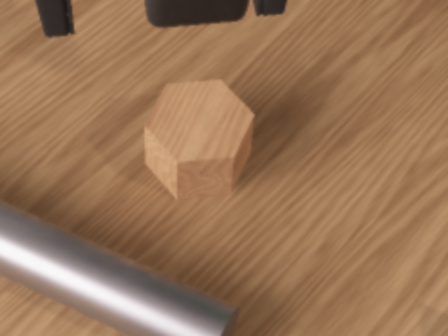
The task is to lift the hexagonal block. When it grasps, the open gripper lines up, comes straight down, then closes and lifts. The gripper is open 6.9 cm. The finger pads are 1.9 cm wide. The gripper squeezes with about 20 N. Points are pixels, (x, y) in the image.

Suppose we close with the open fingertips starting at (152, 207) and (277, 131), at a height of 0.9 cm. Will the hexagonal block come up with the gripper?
Yes
